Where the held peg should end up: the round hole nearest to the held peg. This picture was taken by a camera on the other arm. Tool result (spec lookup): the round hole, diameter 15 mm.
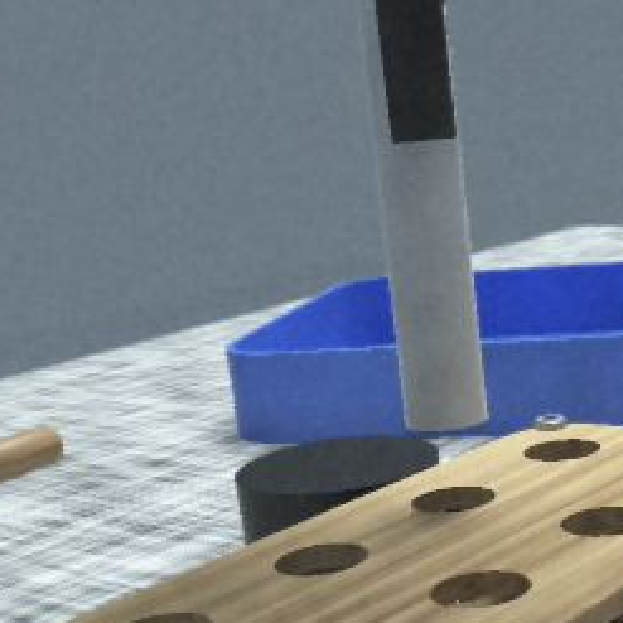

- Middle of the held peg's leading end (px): [447, 421]
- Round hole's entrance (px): [453, 499]
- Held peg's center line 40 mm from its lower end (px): [420, 184]
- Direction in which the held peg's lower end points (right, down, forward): [0.09, 0.97, 0.24]
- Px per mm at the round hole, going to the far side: 1.7
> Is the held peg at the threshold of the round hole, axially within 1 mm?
No
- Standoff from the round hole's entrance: 0.0146 m
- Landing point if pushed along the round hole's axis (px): [456, 503]
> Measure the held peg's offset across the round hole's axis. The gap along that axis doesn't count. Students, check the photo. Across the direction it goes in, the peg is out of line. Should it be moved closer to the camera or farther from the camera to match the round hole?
Farther
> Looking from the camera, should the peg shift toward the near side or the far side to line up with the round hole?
Far side
